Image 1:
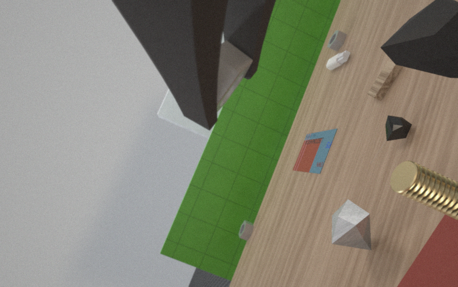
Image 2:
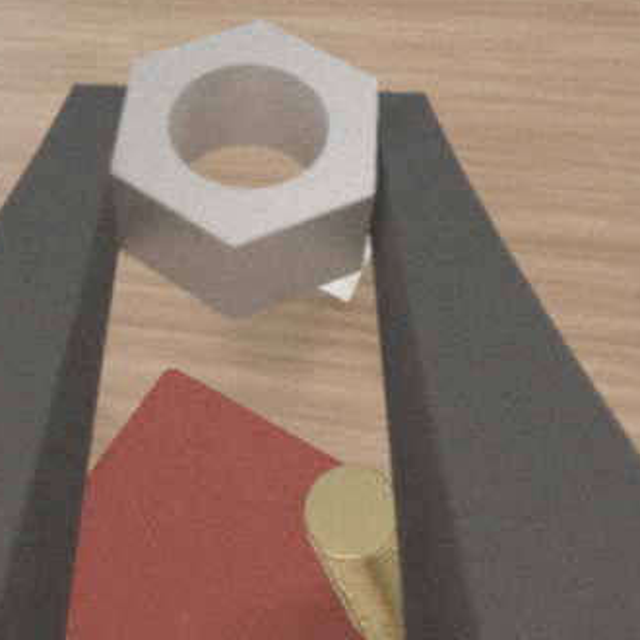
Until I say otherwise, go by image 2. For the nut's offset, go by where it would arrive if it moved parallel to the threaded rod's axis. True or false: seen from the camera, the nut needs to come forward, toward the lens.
False

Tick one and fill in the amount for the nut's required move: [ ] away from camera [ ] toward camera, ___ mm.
Away from camera, 2 mm

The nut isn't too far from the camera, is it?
No, it isn't.

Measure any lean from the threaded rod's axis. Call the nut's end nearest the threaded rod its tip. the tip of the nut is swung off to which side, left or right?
left

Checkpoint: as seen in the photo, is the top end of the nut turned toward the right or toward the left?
right

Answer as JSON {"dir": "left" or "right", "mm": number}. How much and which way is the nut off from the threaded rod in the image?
{"dir": "right", "mm": 3}

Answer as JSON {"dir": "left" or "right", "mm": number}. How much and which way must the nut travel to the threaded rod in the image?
{"dir": "left", "mm": 3}

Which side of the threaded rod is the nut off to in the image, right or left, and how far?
Right, 3 mm
